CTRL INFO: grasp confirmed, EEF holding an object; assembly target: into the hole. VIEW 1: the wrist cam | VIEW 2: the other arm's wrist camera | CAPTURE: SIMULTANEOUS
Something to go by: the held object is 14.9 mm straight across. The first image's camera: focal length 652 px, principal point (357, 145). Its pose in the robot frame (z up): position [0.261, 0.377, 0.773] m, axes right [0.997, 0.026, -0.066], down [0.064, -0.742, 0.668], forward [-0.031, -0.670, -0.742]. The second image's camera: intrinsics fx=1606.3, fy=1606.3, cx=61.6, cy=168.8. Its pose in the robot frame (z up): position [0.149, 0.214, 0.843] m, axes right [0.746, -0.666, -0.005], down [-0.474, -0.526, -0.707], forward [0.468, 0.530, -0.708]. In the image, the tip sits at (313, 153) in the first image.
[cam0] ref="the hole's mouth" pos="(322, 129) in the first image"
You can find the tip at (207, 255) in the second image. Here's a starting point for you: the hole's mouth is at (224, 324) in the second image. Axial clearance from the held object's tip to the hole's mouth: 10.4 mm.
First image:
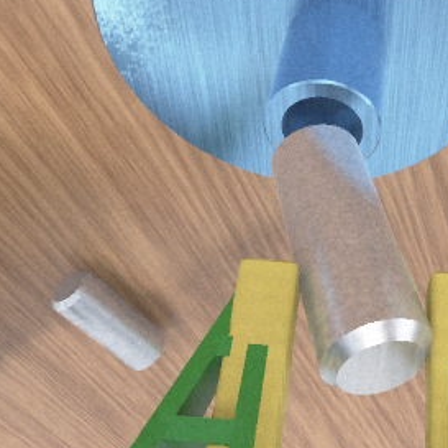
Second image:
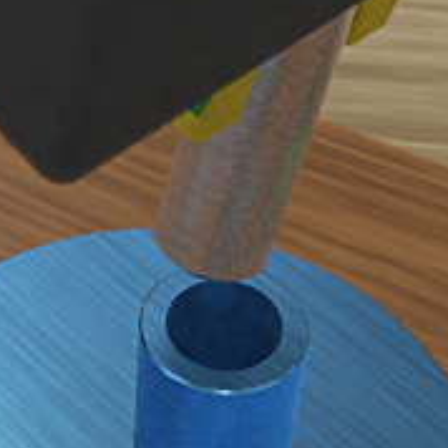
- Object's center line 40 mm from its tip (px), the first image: (379, 363)
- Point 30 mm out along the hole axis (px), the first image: (300, 260)
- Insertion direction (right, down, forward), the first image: [0.07, -0.67, 0.74]
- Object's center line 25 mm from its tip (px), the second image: (262, 83)
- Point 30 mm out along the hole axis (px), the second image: (241, 157)
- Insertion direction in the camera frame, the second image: [0.01, 0.71, 0.71]
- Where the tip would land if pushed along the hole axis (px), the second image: (202, 309)
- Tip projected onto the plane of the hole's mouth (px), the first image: (320, 114)
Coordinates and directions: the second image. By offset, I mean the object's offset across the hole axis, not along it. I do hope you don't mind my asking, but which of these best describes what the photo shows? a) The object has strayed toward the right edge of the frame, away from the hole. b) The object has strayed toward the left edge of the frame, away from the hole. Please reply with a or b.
b
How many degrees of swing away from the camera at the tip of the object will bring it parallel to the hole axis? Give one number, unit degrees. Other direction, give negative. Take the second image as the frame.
15.2
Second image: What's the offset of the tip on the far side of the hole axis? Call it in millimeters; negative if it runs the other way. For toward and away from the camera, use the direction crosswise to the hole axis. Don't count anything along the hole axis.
2
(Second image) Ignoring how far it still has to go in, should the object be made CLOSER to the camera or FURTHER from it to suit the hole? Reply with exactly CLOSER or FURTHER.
CLOSER
